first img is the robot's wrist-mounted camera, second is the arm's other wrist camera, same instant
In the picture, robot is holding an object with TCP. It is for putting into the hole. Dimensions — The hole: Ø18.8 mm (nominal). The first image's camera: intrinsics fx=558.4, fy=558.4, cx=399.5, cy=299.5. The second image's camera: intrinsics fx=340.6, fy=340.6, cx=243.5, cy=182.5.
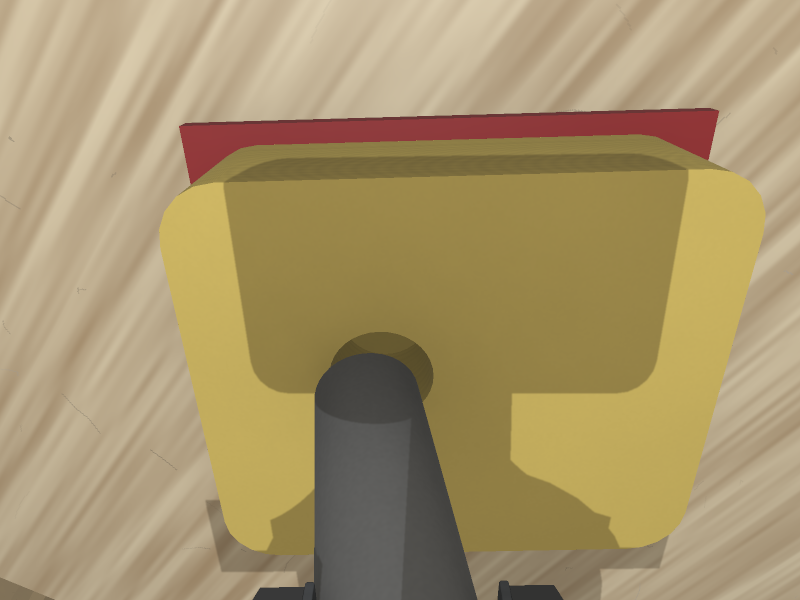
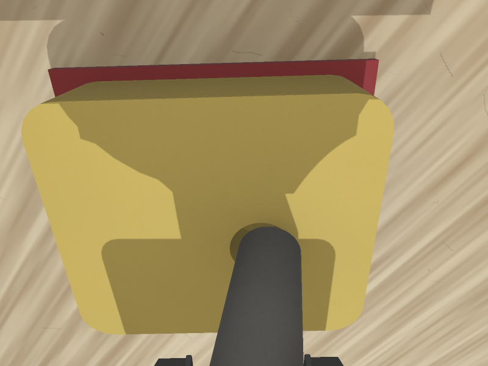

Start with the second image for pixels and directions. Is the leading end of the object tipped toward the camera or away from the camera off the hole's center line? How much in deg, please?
Away, 1.0 degrees

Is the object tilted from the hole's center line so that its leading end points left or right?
Right

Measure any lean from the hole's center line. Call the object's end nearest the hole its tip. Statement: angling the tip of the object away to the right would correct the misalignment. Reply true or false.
false

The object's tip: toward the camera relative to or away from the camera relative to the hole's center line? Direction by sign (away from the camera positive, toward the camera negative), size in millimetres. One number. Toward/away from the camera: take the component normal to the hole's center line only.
-1.3

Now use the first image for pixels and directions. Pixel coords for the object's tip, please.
[366, 396]

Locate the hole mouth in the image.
[381, 376]

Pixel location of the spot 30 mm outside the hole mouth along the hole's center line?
[374, 506]

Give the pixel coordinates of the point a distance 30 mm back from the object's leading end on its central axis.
[386, 536]

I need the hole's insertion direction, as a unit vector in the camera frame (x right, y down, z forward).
[0.00, -0.45, 0.89]

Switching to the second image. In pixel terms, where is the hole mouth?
[260, 248]

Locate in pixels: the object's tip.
[269, 251]

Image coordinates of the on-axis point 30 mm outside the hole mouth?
[266, 330]

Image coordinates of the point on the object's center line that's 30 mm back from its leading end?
[259, 338]

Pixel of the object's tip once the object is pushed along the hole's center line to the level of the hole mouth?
[268, 244]

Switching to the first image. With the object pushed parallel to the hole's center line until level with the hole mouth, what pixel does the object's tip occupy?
[368, 384]

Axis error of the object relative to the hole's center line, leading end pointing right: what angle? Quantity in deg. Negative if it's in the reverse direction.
-7.7

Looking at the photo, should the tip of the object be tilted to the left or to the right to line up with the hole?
To the right.
